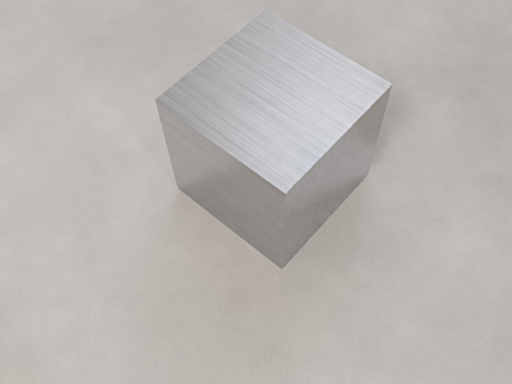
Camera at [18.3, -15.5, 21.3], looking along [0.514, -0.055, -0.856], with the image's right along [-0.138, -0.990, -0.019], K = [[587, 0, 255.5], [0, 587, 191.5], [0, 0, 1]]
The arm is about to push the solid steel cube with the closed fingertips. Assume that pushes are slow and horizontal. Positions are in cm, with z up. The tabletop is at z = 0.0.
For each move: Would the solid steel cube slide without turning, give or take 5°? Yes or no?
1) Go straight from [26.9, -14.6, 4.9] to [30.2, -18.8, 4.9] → No
